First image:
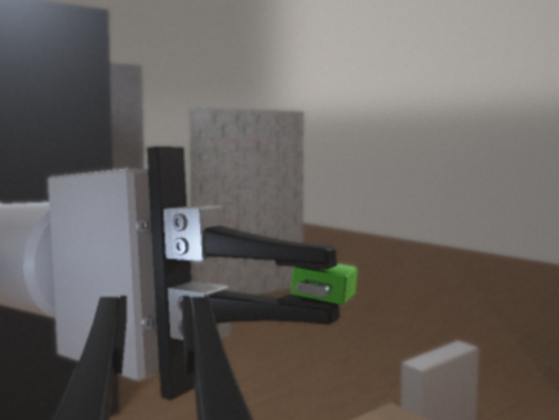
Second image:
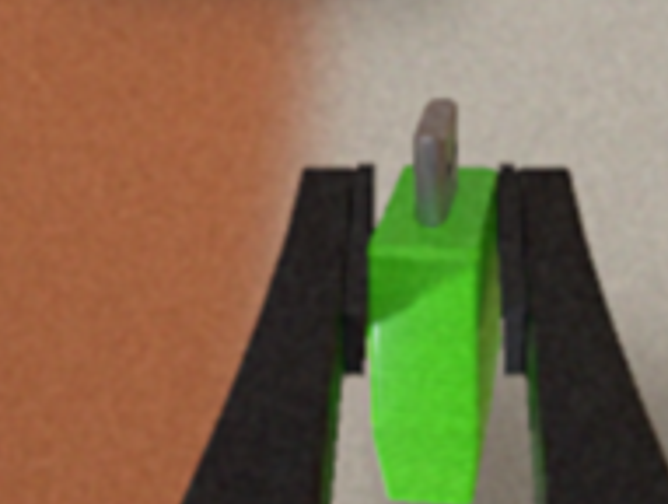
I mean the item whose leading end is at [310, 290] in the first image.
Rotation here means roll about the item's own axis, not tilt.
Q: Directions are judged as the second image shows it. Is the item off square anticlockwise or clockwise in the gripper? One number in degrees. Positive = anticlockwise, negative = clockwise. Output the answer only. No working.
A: -8.7
